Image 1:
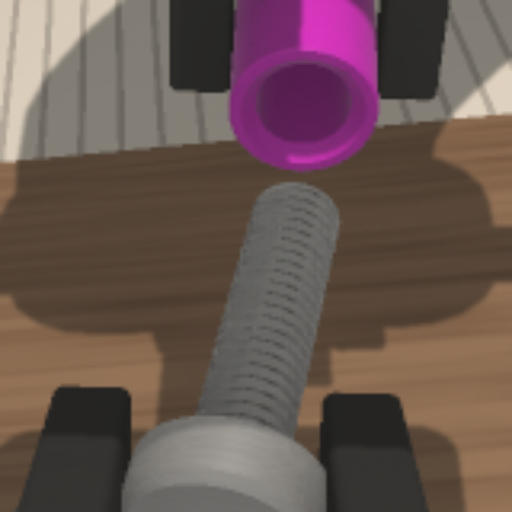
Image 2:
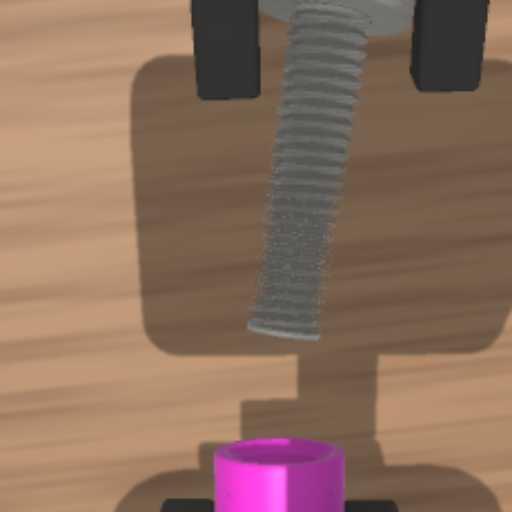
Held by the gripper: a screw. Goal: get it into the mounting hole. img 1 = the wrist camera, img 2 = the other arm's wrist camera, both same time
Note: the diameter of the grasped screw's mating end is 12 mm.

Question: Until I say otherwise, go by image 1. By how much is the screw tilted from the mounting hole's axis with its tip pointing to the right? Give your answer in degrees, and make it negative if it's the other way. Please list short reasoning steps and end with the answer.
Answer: Tip at [296, 215]
30 mm back along its center line: [255, 383]
If it were straight, that would be at [292, 384]
The difference has a component of 37.6 px to the left
At about 8.46 px/mm, that's 37.6 / 8.46 = 4.4 mm
Its rear end leans asin(4.4 / 30) = 8° that way, so its tip points to the right
So: 8

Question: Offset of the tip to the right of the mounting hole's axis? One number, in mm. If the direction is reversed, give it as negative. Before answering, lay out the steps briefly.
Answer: Tip at [296, 215], mounting hole at [303, 113]
Gap along the axis ≈ 17.8 mm
Pushed straight in, it lands at [298, 130]
Its miss has a component of 4.3 px to the left
Scale that way ≈ 7.17 px/mm
Offset = 4.3 / 7.17 = 0.6 mm
So: -0.6

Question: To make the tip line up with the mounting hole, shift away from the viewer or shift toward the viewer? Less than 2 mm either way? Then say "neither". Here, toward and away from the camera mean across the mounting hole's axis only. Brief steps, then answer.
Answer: Image 1: tip at [296, 215], mounting hole at [303, 113]
Image 2: tip at [283, 334], mounting hole at [279, 450]
Let g be the gap along the axis, d the offset away from image 1's camera, and s the offset to the right in image 1
s ≈ -0.6 mm
In image 1 it looks 13.1 mm out along the axis: 0.6 g + 0.8 d = 13.1
In image 2 it looks 18.0 mm out along the axis: 0.98 g + 0.22 d - 0.01 s = 18.0
Solving: g = 17.7 mm, d = 3.1 mm
So: toward

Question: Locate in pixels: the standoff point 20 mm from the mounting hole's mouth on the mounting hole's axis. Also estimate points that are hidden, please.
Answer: [301, 208]

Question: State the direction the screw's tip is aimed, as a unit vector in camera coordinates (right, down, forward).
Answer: [0.21, -0.77, 0.60]

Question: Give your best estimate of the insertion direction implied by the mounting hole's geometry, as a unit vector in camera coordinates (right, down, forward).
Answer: [0.07, -0.78, 0.63]

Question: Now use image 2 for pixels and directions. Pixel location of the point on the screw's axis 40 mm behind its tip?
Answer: [325, 51]

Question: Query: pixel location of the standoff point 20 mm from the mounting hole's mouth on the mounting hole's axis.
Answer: [280, 321]

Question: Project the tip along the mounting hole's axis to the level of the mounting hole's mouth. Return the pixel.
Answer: [282, 446]
